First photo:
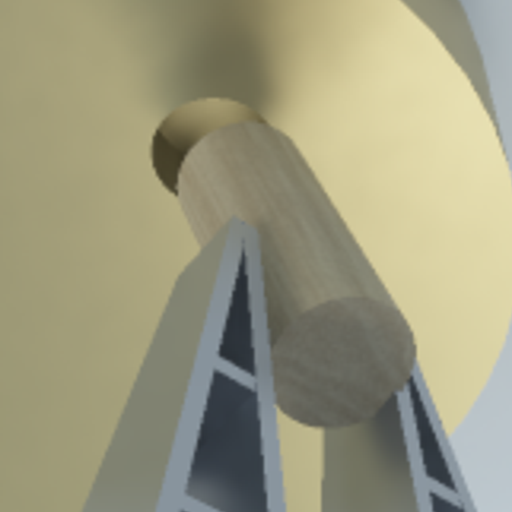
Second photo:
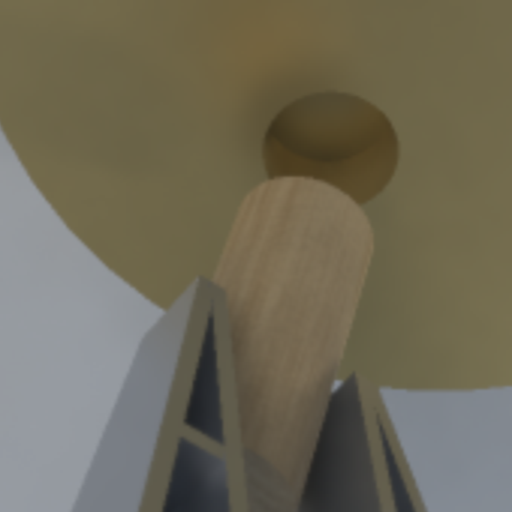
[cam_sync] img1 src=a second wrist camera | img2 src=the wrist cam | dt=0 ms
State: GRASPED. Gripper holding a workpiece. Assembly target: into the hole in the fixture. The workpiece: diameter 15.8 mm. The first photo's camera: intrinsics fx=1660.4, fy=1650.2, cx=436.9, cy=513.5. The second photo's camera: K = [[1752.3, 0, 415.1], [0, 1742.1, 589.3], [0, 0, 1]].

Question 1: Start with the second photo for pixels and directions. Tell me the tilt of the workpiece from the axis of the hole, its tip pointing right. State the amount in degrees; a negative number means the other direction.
14
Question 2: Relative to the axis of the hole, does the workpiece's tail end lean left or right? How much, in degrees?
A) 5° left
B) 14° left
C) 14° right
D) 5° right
B
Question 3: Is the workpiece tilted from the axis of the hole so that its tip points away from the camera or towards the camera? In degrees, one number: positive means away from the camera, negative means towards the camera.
-5
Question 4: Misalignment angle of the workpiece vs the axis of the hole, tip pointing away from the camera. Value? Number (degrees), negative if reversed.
-5
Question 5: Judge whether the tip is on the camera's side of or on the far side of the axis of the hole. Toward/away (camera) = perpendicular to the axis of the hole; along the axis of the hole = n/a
Far side
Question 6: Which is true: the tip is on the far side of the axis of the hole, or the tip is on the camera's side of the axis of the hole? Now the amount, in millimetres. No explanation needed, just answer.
Far side, 3 mm
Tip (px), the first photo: (242, 183)
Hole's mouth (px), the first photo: (215, 155)
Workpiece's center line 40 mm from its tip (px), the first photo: (339, 359)
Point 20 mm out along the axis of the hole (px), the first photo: (216, 246)
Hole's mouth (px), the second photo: (330, 153)
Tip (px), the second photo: (305, 233)
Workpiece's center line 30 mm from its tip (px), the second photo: (243, 417)
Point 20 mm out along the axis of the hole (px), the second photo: (337, 251)
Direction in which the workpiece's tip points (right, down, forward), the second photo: [0.17, -0.76, 0.63]
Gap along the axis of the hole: 12 mm
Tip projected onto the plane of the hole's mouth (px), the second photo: (302, 177)
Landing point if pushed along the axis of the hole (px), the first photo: (241, 131)
